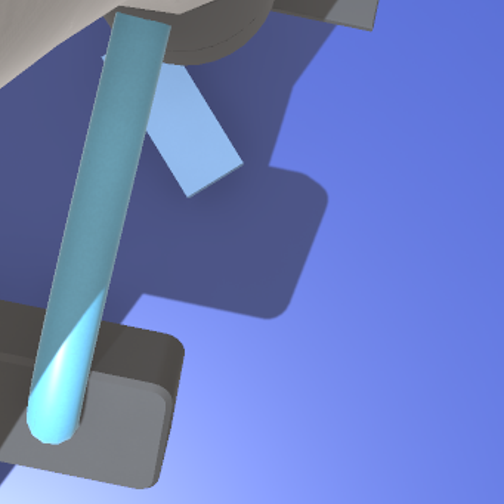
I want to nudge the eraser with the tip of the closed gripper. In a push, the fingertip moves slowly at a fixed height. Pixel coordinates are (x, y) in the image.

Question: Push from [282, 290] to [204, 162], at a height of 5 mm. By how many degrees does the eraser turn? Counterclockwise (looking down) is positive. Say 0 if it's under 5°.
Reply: 0
